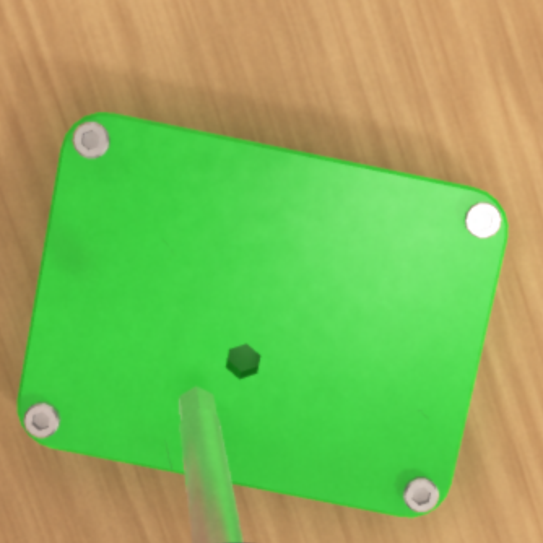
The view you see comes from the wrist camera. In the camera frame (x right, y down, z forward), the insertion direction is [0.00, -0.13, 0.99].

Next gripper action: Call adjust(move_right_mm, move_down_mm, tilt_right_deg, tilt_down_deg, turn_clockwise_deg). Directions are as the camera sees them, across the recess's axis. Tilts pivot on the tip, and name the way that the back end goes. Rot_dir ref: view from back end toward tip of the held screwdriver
adjust(6.8, -3.3, -8, -9, 11)
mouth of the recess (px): (243, 361)
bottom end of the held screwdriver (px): (196, 403)
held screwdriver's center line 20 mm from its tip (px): (203, 452)
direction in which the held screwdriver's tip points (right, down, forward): [-0.14, -0.28, 0.95]

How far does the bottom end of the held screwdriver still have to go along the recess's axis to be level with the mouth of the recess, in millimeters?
Can't tell exactly when looking along the axis: about 13 to 34 mm. A look from the side would help.
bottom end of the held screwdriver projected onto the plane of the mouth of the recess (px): (206, 379)
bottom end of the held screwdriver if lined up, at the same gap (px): (237, 383)
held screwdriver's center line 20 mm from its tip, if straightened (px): (184, 433)
